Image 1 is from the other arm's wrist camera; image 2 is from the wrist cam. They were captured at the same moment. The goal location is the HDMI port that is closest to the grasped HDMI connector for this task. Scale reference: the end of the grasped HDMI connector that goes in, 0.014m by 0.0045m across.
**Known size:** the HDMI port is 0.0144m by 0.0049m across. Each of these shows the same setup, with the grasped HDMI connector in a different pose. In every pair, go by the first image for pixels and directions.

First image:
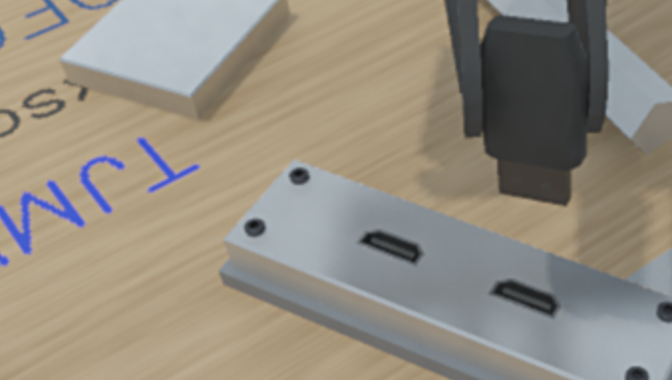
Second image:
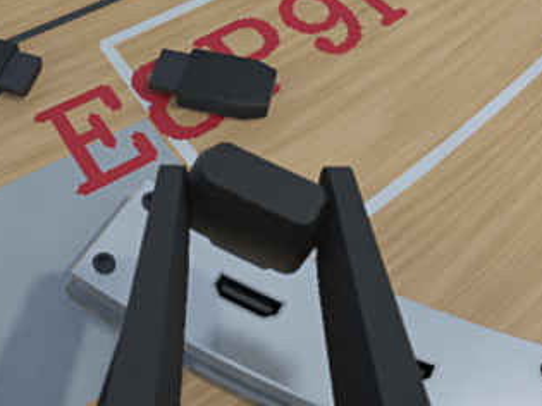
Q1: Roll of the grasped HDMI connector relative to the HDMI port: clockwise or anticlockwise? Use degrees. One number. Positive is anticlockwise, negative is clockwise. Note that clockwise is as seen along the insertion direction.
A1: 3
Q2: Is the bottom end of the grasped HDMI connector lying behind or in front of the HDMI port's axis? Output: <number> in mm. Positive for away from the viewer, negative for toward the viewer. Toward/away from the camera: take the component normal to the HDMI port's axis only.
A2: 1.6
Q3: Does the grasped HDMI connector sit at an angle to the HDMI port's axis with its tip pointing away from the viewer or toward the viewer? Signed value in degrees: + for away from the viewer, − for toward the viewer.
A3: -11
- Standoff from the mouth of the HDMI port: 29.9 mm

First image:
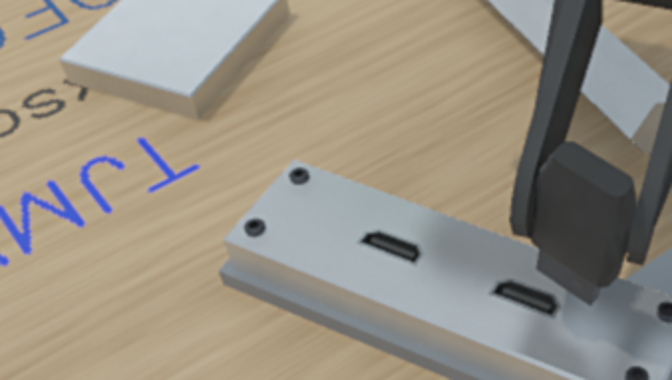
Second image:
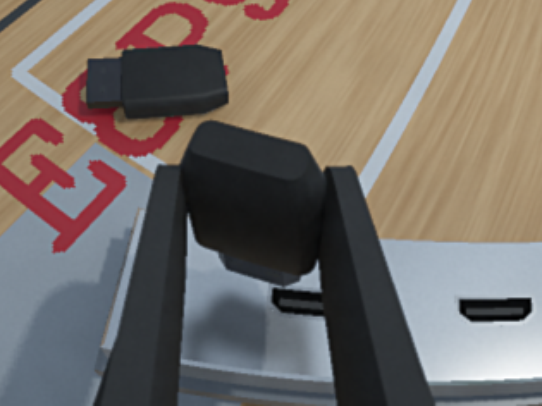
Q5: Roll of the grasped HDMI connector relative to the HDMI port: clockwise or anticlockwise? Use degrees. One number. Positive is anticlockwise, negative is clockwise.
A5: -13
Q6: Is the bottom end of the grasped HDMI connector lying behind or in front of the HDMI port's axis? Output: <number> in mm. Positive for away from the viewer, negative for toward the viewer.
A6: -4.5
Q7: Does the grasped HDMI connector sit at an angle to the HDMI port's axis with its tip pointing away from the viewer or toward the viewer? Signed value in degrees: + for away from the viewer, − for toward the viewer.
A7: 4
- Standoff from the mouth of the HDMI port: 11.6 mm

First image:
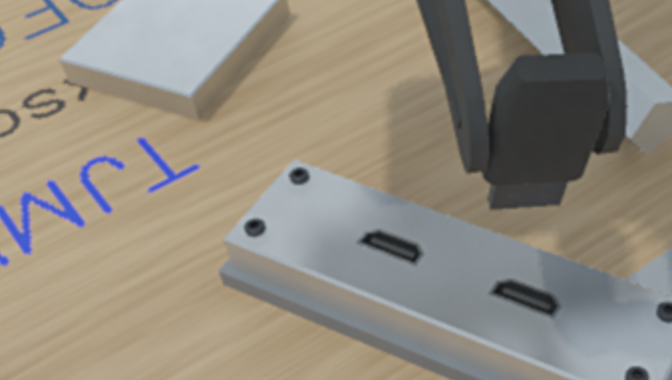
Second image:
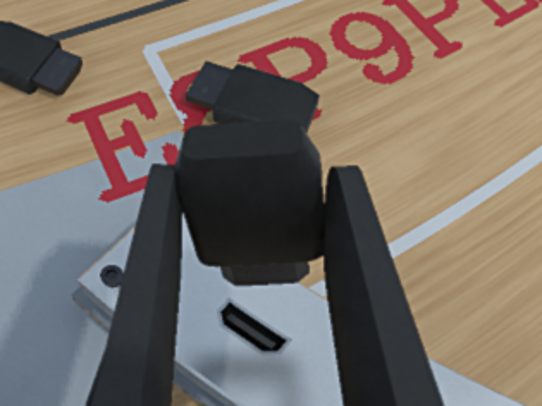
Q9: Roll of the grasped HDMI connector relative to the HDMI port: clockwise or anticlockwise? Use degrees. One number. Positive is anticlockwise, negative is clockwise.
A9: 38
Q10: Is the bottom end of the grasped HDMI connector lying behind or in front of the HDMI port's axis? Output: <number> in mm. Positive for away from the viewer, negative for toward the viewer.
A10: -0.8
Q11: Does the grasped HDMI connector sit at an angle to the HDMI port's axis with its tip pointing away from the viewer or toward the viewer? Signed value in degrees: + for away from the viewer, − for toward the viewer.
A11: 6
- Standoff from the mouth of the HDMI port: 30.9 mm
